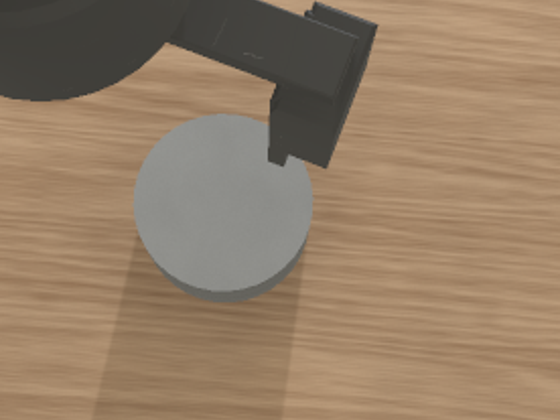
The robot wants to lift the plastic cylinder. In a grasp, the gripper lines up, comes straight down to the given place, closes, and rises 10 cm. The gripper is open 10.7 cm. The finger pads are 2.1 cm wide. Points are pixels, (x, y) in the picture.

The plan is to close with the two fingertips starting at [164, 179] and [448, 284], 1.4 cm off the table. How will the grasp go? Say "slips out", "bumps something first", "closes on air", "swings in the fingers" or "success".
bumps something first
